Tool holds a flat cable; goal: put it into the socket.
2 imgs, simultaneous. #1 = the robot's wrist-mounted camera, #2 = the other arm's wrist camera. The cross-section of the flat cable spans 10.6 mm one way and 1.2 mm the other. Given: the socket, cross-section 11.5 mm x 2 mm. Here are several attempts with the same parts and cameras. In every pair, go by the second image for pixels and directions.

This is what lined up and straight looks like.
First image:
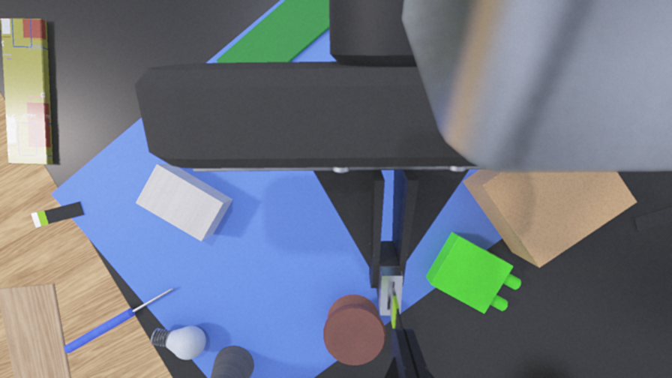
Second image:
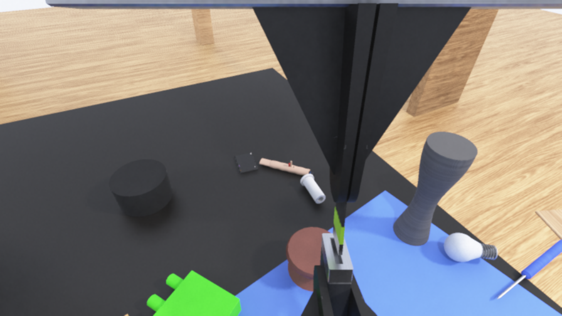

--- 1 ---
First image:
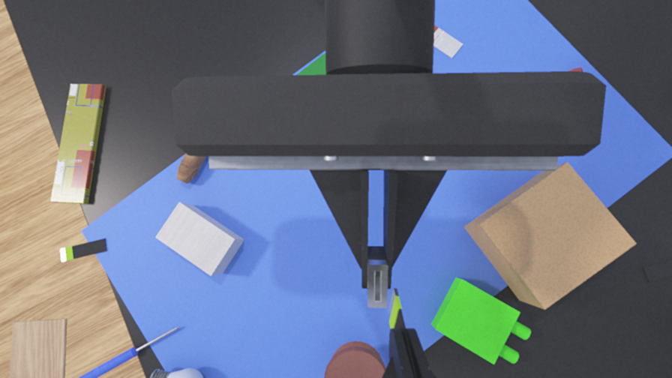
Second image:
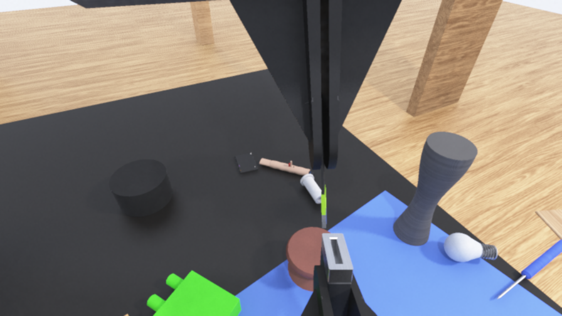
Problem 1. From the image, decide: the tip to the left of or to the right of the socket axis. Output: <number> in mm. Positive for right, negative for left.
-4
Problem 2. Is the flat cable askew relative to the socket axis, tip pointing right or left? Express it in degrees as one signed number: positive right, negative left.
5.9
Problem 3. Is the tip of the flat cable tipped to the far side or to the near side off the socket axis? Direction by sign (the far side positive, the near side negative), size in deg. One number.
-12.9

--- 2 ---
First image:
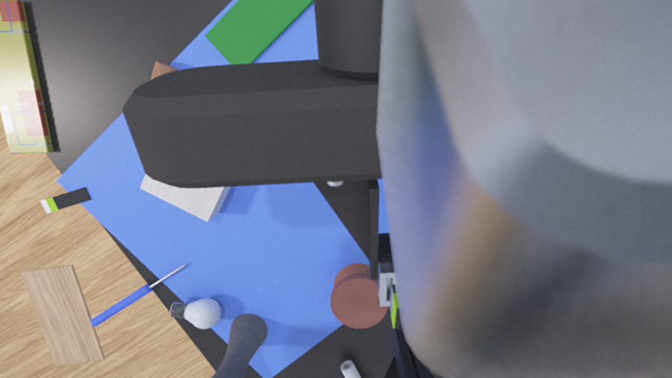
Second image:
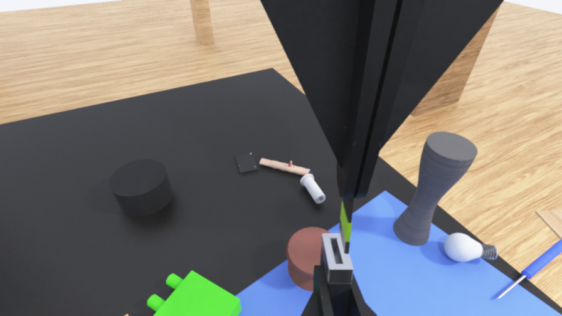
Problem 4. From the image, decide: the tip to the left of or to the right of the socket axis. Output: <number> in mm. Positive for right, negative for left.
2
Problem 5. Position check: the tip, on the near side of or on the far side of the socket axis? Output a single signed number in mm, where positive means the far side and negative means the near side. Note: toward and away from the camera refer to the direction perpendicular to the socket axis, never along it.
-6
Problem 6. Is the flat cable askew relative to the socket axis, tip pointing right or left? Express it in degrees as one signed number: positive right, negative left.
0.0
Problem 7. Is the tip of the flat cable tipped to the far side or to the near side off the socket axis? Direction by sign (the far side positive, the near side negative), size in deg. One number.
0.0

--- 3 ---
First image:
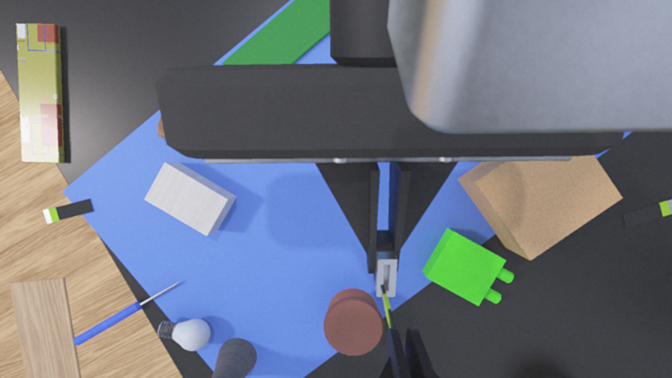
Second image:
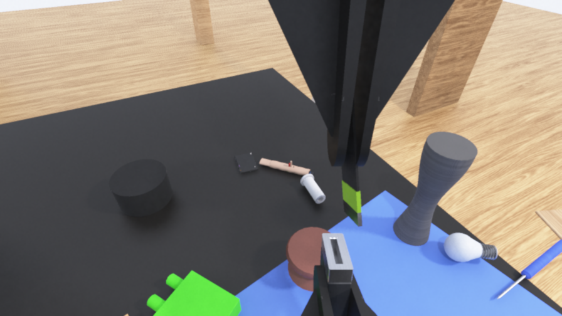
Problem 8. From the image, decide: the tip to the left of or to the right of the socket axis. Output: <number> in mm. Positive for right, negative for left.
4
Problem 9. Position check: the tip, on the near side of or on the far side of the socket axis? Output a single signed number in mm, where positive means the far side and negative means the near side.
-2
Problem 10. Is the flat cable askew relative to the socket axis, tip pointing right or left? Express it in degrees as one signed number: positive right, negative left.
9.0
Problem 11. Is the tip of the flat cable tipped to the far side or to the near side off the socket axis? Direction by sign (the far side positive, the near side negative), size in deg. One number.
-7.8

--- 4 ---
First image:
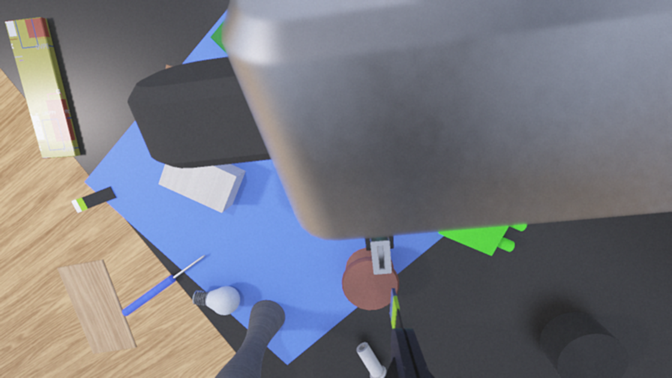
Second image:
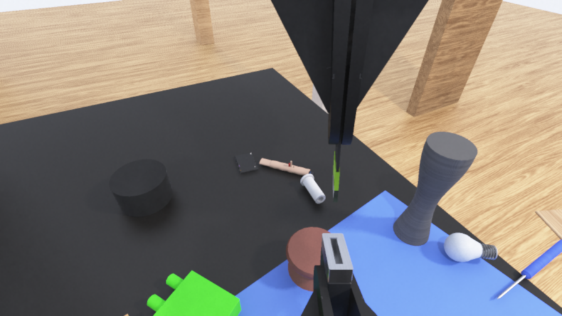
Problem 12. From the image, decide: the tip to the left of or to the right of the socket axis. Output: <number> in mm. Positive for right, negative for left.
-2
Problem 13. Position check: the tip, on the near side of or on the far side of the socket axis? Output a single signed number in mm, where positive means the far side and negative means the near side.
0
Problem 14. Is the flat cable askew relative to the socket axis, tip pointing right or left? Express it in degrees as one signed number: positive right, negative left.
0.4
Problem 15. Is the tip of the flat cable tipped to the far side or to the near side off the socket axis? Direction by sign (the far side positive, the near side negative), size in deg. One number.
8.5
